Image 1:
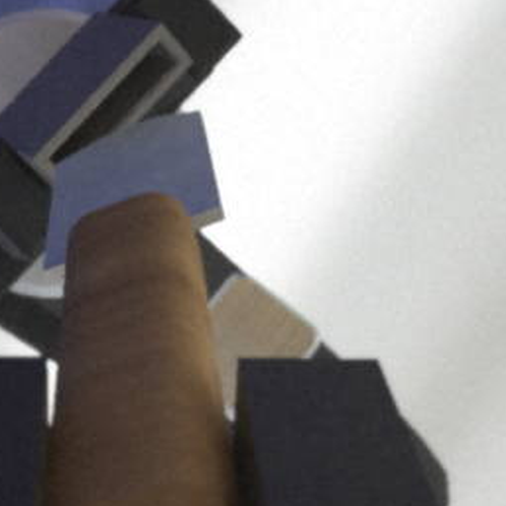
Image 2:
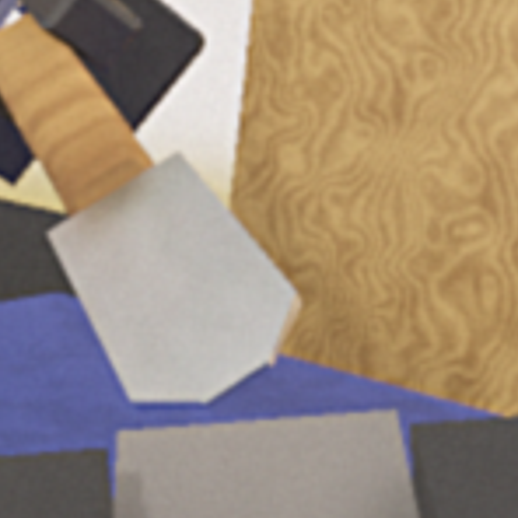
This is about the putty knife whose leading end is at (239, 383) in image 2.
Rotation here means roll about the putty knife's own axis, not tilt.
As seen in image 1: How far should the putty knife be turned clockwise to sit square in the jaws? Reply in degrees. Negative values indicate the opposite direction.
22
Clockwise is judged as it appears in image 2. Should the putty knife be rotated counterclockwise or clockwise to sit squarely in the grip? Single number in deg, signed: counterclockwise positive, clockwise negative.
22
